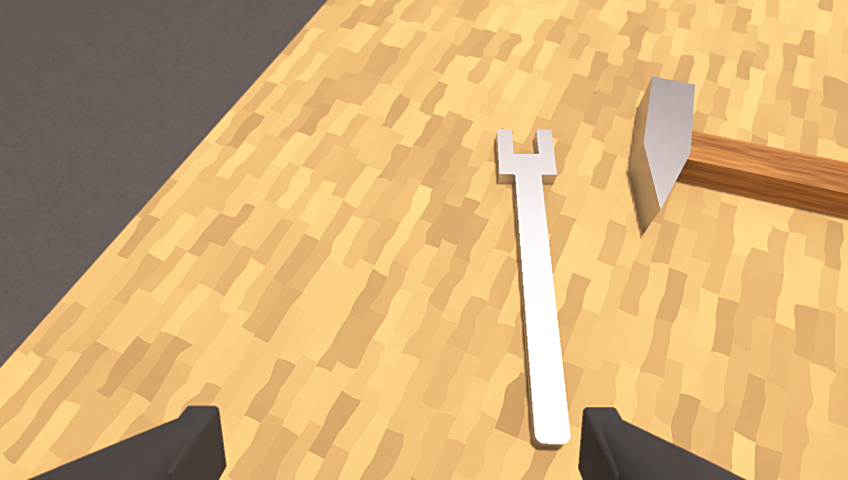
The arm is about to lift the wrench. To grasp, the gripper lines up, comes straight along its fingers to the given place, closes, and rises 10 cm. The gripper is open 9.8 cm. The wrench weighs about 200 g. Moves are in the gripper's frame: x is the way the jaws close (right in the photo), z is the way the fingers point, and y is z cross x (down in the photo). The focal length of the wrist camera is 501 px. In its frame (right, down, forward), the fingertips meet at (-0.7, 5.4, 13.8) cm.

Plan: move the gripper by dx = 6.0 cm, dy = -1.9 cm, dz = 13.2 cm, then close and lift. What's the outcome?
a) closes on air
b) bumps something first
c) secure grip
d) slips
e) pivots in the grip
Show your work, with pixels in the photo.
Open fingertips: (438, 242) and (628, 242)
Their height above the table: 1.1 cm
Way in: clear.
The fingers overlap it by 0.6 cm from their tips.
Width at the pads: 1.4 cm
Once gripped, the pads press on it head-on.
Weight: about 200 g
Center of mass: (533, 249)
The pads can hold that.
Answer: c
